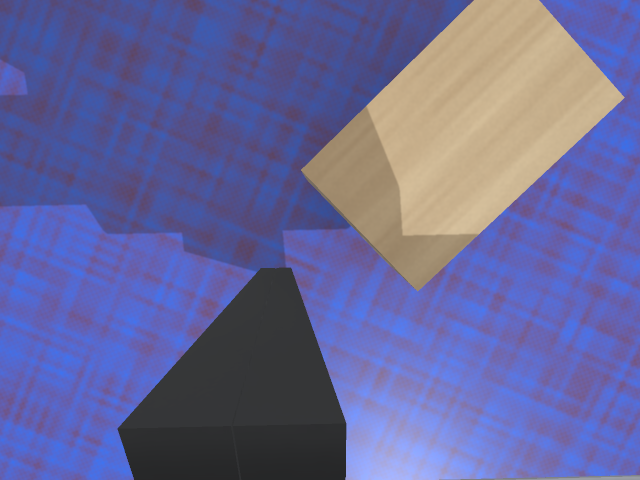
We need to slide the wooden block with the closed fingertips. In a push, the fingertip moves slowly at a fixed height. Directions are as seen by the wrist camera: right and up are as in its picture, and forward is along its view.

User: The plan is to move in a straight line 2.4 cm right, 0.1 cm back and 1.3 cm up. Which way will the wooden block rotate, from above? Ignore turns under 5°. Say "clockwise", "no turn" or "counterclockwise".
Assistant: counterclockwise

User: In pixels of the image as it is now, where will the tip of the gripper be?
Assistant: (379, 237)

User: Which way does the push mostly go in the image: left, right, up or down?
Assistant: right

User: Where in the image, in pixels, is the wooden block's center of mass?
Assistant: (432, 147)

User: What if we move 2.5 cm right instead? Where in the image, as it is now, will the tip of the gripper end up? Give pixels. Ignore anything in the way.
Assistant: (382, 291)
